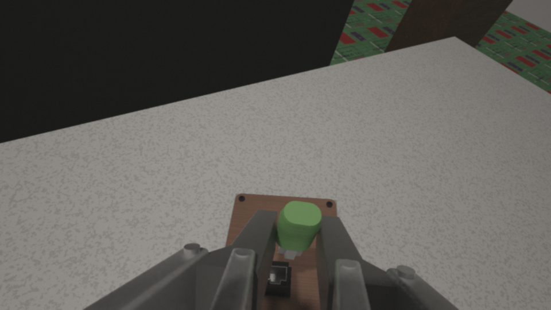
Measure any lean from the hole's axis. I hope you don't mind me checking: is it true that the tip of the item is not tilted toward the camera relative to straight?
Yes

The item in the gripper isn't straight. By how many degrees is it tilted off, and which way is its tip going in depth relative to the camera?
3.0°, tip away from the camera

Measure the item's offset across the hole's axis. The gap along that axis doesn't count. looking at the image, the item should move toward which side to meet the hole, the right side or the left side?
the left side

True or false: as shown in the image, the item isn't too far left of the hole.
True

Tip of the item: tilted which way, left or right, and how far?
5.3° to the left

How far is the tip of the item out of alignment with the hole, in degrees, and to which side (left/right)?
5.3 degrees, left

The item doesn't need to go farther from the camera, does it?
No, it doesn't.

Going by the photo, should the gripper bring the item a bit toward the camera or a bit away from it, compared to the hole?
A bit toward the camera, 3.4 mm.

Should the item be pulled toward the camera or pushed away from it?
pulled
